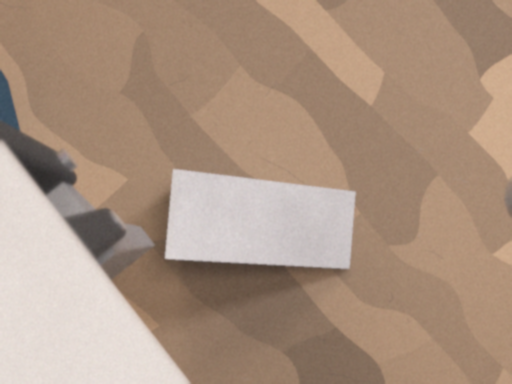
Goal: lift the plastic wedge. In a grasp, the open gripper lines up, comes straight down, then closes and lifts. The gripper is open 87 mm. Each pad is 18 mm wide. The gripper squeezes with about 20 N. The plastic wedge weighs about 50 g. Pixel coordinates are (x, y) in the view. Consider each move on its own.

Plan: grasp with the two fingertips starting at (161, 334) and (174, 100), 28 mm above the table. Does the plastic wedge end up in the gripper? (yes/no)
yes

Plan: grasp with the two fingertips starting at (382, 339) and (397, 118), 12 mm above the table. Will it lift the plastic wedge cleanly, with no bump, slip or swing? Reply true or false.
false

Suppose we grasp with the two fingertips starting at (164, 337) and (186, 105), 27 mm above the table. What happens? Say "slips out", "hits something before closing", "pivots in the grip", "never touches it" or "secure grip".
secure grip

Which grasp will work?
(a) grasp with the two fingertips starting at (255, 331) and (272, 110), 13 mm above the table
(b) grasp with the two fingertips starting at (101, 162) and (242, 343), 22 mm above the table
(a)

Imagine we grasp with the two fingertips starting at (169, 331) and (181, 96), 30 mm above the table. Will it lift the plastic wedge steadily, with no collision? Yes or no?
Yes

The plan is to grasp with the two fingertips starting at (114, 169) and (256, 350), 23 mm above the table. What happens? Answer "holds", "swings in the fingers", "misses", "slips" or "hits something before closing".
slips

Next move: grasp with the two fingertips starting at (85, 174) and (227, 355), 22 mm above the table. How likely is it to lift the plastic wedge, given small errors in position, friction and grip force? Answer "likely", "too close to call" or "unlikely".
unlikely

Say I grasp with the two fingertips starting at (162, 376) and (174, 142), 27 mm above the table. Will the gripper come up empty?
No

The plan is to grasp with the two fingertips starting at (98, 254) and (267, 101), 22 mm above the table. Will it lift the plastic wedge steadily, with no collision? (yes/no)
no
